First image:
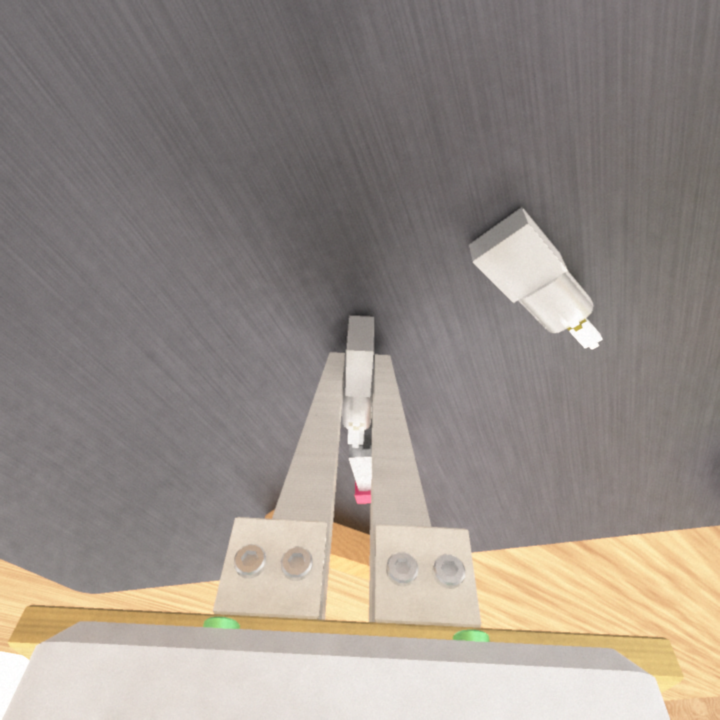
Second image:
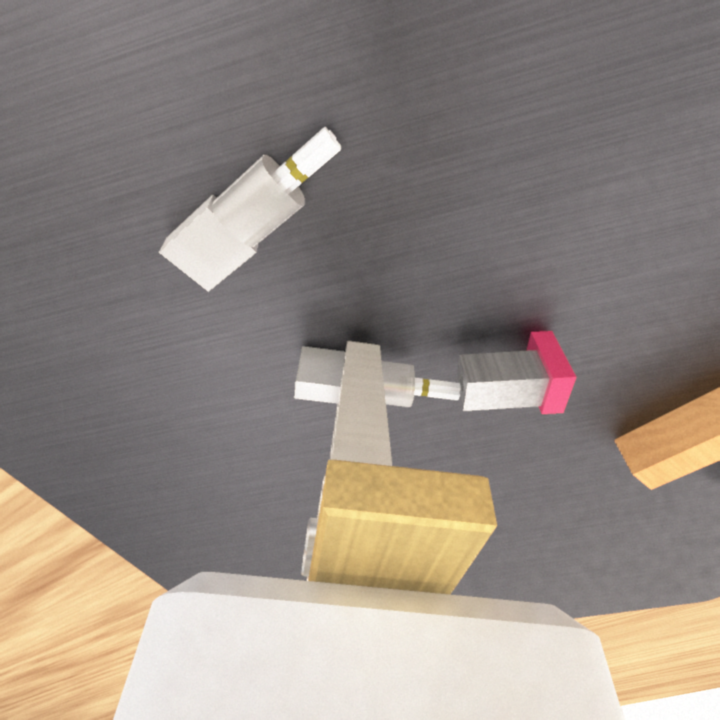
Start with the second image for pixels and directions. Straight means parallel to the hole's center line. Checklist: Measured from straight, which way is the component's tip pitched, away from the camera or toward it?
The tip is pitched 5° away from the camera.

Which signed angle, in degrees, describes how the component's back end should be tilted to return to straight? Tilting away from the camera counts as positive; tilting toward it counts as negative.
+5°

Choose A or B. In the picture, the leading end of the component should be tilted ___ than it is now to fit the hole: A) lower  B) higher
B

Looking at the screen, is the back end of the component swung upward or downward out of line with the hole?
upward

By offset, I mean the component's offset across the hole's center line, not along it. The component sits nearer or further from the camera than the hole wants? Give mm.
Further, 2.3 mm.

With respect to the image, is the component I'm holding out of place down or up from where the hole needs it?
down

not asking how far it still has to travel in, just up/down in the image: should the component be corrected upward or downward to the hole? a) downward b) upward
b

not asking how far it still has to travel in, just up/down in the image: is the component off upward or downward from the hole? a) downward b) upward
a
